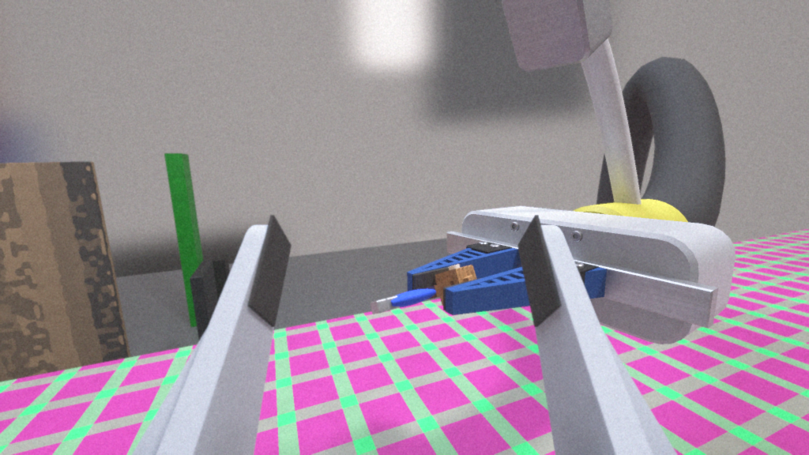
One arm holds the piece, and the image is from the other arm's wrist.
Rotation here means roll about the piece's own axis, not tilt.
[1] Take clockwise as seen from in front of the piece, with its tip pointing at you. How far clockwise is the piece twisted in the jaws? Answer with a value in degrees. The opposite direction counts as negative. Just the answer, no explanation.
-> -24.5
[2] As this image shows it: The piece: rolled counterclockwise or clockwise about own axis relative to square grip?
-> Counterclockwise
